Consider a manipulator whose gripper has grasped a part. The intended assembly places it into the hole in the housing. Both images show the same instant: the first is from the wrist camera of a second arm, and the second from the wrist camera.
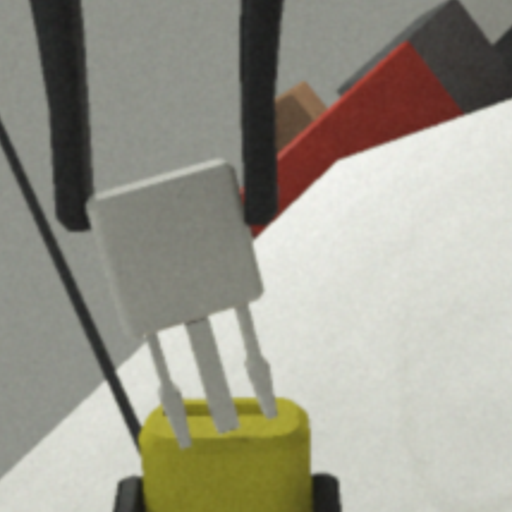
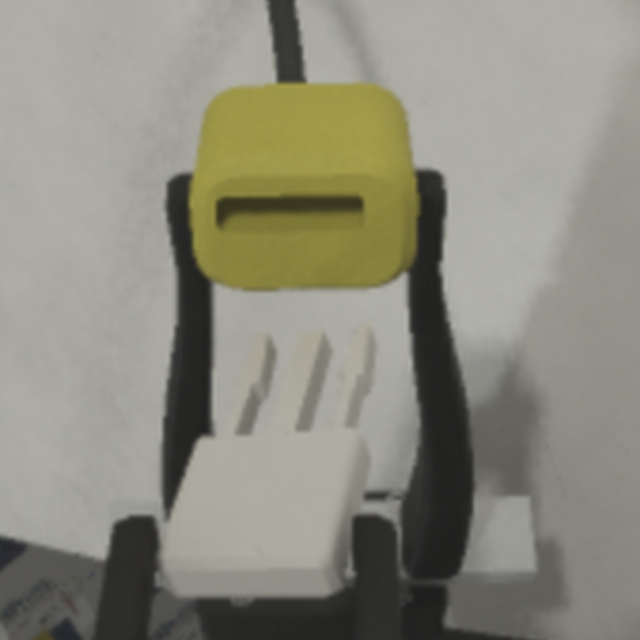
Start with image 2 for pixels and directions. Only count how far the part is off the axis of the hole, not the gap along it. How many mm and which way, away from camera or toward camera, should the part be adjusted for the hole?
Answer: 17.3 mm toward the camera.
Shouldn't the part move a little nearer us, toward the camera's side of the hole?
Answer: Yes
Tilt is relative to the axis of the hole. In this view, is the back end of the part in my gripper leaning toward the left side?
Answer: Yes
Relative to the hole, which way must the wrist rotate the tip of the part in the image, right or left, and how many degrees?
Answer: Left, 11 degrees
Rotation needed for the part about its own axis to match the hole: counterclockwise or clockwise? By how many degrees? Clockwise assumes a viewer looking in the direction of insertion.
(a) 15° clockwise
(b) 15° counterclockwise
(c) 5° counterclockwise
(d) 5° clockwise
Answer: a
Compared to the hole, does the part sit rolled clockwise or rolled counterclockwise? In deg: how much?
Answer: Counterclockwise, 15°
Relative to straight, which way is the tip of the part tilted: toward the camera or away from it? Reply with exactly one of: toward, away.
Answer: toward
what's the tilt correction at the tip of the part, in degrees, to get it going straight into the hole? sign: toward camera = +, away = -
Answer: -6°
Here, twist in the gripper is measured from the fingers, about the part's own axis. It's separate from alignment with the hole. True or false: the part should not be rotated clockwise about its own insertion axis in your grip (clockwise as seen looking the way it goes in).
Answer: False
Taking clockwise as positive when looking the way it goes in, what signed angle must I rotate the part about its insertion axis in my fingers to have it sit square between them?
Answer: 16°
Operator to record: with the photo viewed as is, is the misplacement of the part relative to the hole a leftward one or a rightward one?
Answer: Rightward
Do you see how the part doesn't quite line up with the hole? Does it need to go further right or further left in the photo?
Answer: It needs to go further left.
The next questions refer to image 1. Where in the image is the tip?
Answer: (227, 427)
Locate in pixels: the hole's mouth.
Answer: (216, 409)
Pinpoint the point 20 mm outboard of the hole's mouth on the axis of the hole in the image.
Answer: (210, 305)
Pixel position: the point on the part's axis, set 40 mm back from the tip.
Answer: (160, 189)
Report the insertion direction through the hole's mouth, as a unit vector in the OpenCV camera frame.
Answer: [0.03, 0.98, 0.17]
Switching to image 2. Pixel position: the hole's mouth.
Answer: (290, 214)
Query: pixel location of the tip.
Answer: (316, 339)
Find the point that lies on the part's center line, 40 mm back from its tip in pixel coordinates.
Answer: (247, 572)
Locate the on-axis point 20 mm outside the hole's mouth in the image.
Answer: (286, 304)
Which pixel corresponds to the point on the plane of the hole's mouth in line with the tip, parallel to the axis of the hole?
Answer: (316, 319)
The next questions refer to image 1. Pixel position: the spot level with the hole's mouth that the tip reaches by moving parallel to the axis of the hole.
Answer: (228, 451)
